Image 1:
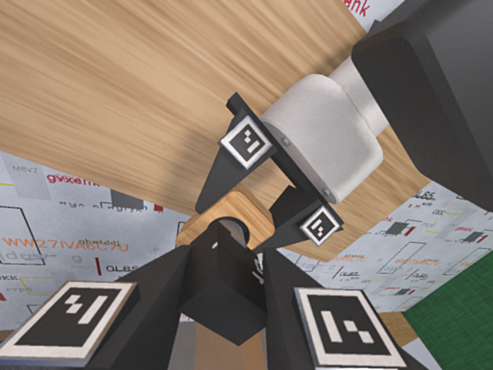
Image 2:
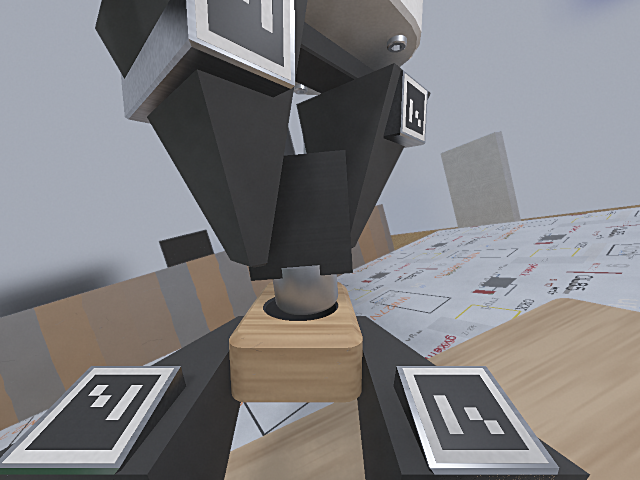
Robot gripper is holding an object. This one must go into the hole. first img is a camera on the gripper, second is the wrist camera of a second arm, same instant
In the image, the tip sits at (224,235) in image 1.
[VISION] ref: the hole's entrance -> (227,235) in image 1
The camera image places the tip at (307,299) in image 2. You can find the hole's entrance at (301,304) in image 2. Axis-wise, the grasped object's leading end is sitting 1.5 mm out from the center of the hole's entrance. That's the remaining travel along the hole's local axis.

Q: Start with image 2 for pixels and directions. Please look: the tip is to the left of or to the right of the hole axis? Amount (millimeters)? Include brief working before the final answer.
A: Tip at (307,299), hole at (301,304)
Gap along the axis ≈ 1.5 mm
Pushed straight in, it lands at (307,304)
Its miss has a component of 6.4 px right
Scale that way ≈ 3.2 px/mm
Offset = 6.4 / 3.2 = 2.0 mm
Final answer: Right, 2.0 mm
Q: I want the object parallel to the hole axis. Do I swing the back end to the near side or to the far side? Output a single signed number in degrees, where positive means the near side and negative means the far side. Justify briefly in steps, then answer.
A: If it were straight, the object would be seen about 70° from end-on
It's seen about 64° from end-on
Its back end leans 70 - 64 = 6° to the near side, so its tip points to the far side
Final answer: -6
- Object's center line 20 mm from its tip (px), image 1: (225,263)
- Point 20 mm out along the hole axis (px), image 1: (223,263)
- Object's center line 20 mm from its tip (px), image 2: (300,237)
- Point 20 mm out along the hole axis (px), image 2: (300,241)
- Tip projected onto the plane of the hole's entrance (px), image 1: (224,233)
